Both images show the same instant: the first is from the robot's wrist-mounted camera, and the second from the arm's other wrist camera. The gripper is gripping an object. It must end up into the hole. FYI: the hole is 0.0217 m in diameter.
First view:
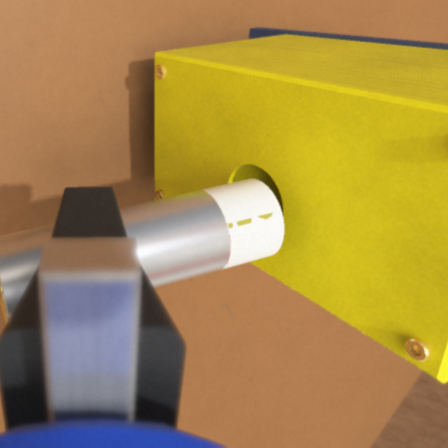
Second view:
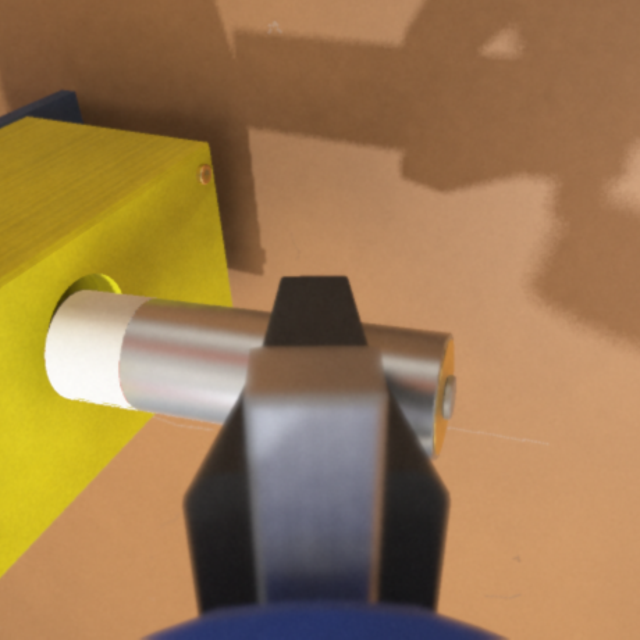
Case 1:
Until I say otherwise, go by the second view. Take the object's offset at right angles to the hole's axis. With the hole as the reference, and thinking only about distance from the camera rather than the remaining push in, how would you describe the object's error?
Closer to the camera than the target

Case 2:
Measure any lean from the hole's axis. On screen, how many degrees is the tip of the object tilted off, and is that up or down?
7°, down

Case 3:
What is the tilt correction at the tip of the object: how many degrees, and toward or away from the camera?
4° away from the camera

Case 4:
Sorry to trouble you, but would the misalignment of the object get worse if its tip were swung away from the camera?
No

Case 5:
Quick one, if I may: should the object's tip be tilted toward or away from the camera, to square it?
Away

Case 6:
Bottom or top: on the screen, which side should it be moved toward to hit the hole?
top

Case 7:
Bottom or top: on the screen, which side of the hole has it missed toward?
bottom
